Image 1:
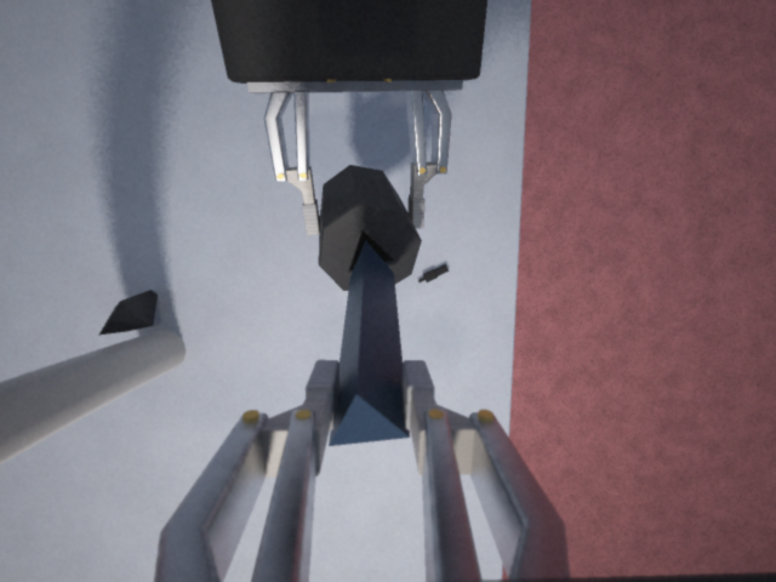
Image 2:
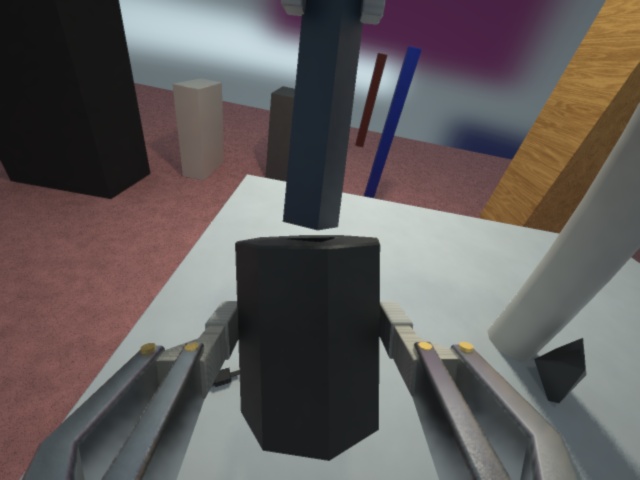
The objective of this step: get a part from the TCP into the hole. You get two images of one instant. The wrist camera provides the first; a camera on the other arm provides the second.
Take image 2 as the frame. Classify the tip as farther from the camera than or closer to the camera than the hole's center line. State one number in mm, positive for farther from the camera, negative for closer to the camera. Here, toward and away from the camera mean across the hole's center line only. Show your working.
Image 2: tip at (312, 226), hole at (312, 239)
Image 1: tip at (369, 264), hole at (368, 254)
Let g be the gap along the axis, d the offset away from image 2's camera, and s the offset to the right in image 2
s ≈ 0.1 mm
In image 2 it looks 6.6 mm out along the axis: 1.0 g + 0.08 d = 6.6
In image 1 it looks 6.6 mm out along the axis: 0.5 g + 0.85 d - 0.13 s = 6.6
Solving: g = 6.3 mm, d = 4.1 mm
So: +4.1
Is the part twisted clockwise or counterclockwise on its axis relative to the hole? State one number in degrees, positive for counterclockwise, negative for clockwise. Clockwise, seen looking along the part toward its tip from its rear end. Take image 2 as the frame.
-3
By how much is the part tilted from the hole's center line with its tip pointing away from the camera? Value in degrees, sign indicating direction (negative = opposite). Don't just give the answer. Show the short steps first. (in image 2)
If it were straight, the part would be seen about 88° from end-on
It's seen about 85° from end-on
Its rear end leans 88 - 85 = 3° closer to the camera, so its tip points farther from the camera
So: +3
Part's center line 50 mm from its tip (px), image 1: (368, 306)
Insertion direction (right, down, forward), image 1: [-0.15, -0.58, 0.80]
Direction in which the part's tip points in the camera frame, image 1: [-0.03, -0.54, 0.84]
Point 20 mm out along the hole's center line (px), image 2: (312, 199)
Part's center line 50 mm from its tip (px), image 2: (323, 126)
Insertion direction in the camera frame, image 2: [0.01, 1.00, 0.08]
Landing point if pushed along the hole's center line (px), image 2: (312, 238)
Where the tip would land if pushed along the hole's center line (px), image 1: (368, 259)
